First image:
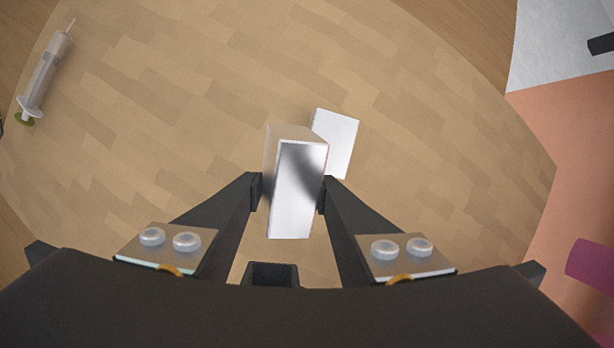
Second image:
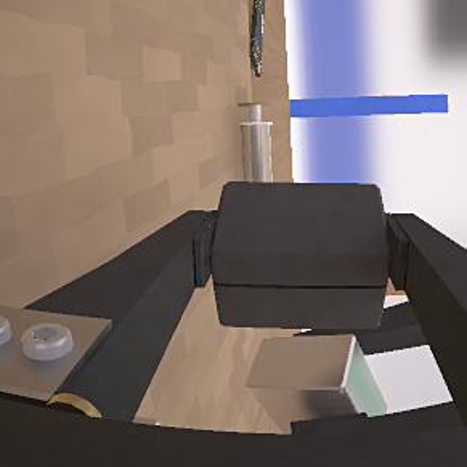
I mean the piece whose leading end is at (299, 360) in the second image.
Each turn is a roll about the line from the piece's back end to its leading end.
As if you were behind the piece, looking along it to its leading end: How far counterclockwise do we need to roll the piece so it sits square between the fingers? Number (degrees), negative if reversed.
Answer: -13
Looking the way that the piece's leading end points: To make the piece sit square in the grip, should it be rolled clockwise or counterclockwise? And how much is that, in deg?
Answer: clockwise, 13°
